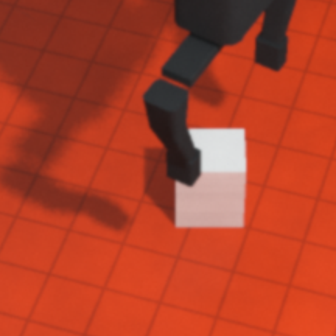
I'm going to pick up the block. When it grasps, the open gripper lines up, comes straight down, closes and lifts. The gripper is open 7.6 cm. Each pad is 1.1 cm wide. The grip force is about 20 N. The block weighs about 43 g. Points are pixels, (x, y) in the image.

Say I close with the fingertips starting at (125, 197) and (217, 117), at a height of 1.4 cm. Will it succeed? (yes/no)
no
